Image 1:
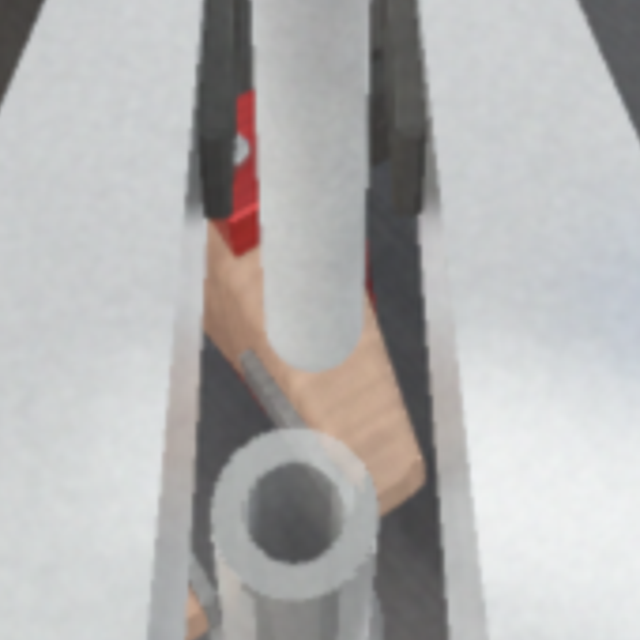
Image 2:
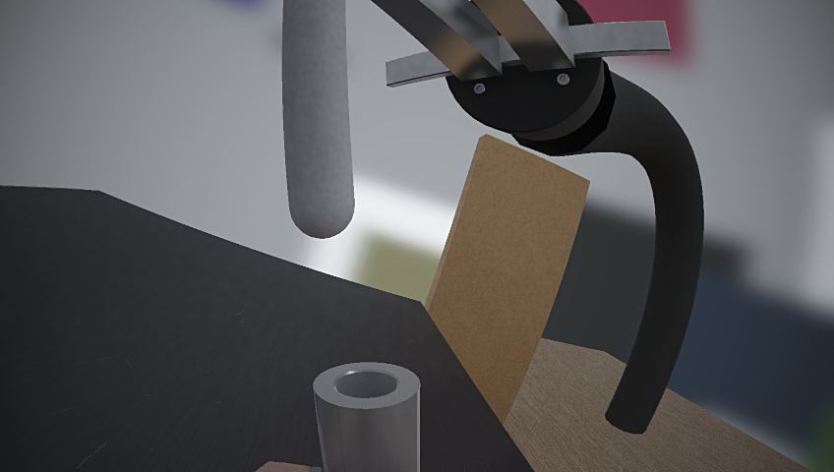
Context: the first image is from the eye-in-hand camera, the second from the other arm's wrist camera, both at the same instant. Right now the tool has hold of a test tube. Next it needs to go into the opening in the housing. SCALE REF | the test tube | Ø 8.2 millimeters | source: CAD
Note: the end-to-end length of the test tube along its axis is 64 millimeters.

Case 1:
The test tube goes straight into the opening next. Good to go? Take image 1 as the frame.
Not yet. Tilt the test tube's rear end 8° closer to the camera, pivoting on its leading end. Shift the test tube 1.7 mm left and 5.2 mm closer to the camera. Then push it straight in.
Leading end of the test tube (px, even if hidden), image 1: (314, 348)
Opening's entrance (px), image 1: (295, 510)
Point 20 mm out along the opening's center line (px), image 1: (294, 414)
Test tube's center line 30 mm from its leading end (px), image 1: (311, 102)
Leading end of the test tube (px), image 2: (325, 237)
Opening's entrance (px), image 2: (366, 382)
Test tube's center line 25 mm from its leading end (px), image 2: (314, 43)
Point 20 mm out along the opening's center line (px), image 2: (362, 244)
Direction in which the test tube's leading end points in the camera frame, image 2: [0.06, 0.98, 0.17]
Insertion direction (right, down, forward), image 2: [0.00, 1.00, 0.04]
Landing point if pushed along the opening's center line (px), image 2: (332, 392)
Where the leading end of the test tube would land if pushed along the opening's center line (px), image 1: (313, 454)
